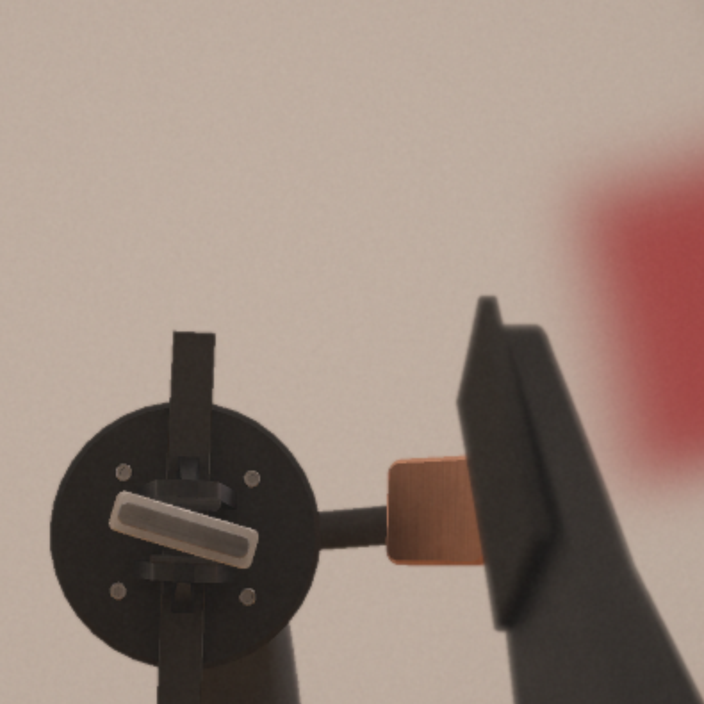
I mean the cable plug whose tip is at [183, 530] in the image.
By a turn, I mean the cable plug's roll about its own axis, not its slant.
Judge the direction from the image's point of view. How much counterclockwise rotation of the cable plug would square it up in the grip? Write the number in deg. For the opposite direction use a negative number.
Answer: 14
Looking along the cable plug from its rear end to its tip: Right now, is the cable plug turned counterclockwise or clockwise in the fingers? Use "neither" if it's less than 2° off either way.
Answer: Counterclockwise
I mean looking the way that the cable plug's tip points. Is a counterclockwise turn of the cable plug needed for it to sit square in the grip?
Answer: No
